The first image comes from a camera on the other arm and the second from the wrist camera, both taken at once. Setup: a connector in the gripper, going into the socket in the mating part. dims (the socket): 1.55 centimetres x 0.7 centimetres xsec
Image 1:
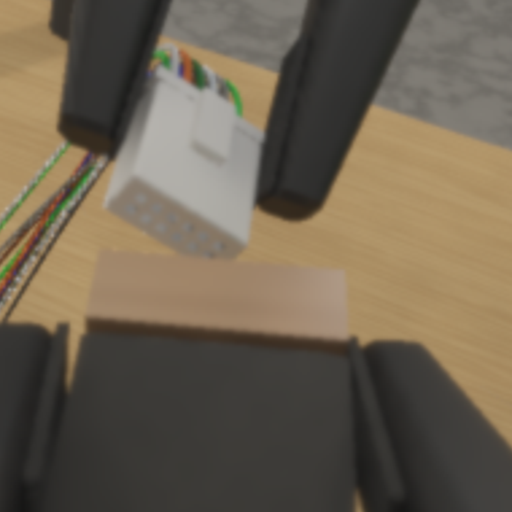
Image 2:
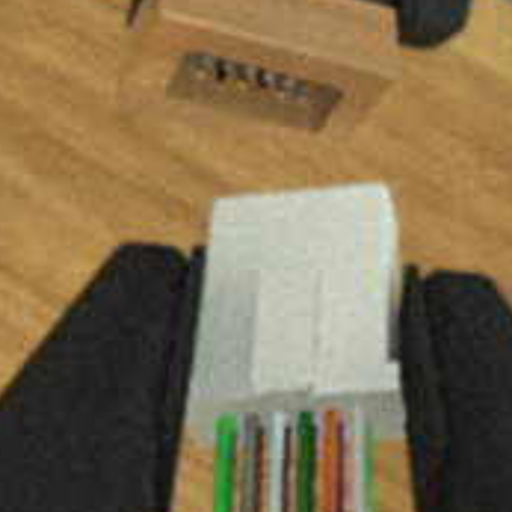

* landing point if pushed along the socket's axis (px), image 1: (164,308)
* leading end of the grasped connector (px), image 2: (305,211)
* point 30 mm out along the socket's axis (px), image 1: (234,112)

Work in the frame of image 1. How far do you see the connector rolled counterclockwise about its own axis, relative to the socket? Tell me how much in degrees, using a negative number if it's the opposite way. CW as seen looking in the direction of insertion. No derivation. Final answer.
33

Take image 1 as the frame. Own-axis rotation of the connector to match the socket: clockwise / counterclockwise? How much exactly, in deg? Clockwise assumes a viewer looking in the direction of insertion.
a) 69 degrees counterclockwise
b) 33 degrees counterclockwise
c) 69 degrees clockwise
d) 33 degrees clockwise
d
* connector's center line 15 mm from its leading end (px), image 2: (296,379)
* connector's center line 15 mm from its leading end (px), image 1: (195,135)
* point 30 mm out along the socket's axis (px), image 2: (242,424)

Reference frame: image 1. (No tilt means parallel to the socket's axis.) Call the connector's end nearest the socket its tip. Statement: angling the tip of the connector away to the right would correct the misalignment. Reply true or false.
true

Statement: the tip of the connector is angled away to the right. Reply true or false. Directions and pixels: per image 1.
false
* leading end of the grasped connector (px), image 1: (175,227)
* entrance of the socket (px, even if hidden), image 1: (218,308)

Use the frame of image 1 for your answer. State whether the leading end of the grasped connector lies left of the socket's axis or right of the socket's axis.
left
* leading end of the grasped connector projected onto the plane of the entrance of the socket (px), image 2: (304,111)

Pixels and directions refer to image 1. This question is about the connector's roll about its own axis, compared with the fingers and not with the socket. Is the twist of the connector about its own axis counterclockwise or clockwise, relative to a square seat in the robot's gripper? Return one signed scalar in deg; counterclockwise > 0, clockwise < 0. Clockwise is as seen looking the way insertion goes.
17
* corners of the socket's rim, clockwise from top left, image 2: (185,49), (347,90), (318,135), (162,96)
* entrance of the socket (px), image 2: (254,93)

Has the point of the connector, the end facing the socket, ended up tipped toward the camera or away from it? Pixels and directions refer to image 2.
Away from it
